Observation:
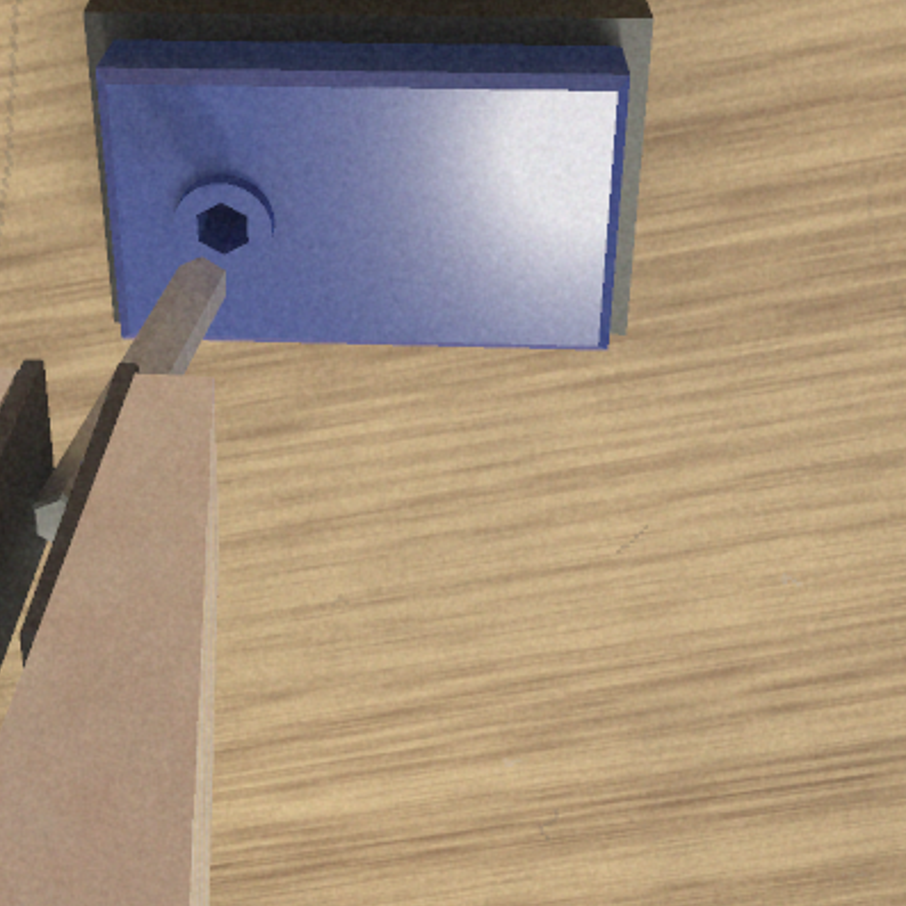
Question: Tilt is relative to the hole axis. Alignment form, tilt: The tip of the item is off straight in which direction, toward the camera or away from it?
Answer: The tip is off straight by 2° toward the camera.
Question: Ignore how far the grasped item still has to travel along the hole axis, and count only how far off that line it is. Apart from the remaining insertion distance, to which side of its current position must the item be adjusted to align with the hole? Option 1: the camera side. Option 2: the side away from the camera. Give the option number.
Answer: 2
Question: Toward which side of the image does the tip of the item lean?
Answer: Right
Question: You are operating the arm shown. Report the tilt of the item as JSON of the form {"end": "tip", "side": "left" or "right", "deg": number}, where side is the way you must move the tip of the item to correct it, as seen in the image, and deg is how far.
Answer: {"end": "tip", "side": "left", "deg": 6}
